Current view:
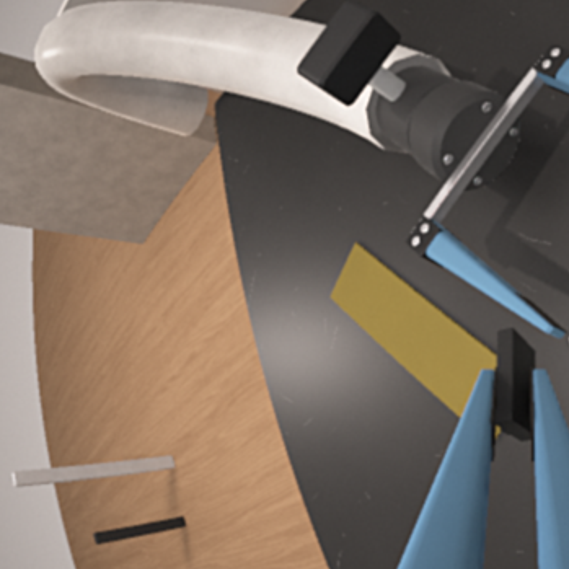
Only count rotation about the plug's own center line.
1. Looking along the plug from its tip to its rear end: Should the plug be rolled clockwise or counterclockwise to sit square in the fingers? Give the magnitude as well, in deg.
Counterclockwise, 25.4 degrees

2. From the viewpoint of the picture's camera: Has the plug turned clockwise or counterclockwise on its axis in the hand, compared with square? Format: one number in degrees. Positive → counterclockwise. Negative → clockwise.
25.4
